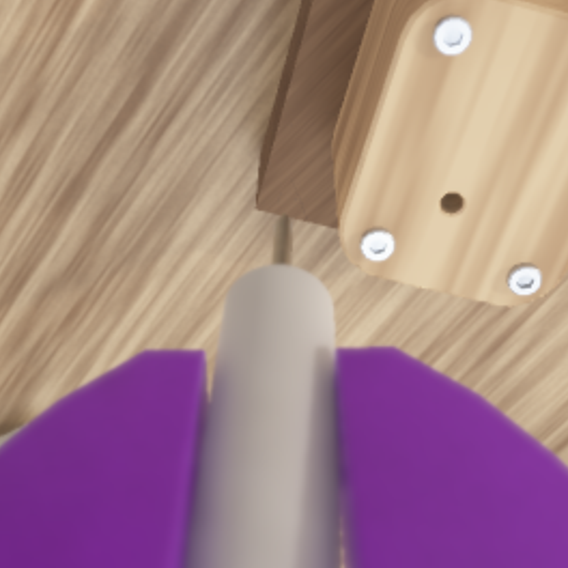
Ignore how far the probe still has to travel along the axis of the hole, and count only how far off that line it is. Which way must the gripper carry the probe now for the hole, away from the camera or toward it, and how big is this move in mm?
Away from the camera, 10.2 mm.
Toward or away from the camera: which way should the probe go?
Away from the camera
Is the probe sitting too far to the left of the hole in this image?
Yes
